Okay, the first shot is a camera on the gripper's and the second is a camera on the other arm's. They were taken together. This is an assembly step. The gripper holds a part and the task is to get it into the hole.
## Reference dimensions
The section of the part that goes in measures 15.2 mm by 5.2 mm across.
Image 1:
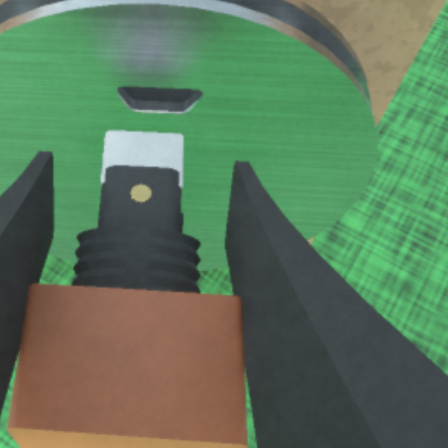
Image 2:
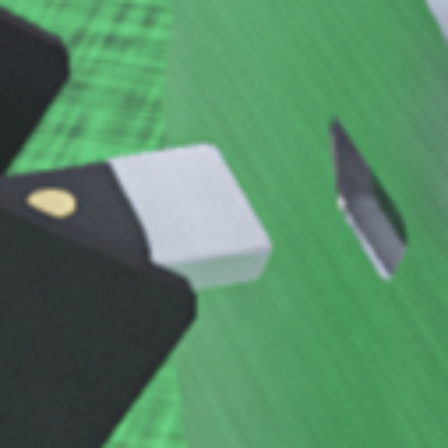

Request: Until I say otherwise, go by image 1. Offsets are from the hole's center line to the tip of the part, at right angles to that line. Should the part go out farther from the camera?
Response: No
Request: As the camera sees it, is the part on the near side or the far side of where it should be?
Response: the far side
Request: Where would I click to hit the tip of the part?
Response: (144, 139)
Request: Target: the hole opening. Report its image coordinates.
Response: (159, 100)
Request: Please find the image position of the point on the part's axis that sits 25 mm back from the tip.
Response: (137, 251)
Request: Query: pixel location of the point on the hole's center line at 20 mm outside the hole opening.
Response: (155, 181)
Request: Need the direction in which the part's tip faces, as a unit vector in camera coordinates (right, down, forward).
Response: [0.07, -0.86, 0.51]
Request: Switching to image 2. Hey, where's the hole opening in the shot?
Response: (365, 204)
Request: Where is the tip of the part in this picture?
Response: (241, 219)
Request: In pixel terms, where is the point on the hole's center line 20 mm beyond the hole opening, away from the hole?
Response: (116, 244)
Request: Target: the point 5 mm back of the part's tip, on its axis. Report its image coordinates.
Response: (179, 229)
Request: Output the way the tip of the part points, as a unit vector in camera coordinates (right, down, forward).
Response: [0.97, -0.16, 0.20]
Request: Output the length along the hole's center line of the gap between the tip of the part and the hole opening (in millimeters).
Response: 9.2
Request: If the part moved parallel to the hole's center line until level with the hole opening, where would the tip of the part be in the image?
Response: (353, 201)
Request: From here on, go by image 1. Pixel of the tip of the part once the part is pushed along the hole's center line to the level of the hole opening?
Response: (146, 104)
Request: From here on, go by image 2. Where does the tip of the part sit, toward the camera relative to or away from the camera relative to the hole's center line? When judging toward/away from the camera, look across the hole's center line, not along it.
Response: Away
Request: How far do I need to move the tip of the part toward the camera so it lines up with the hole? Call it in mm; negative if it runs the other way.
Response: +2.8
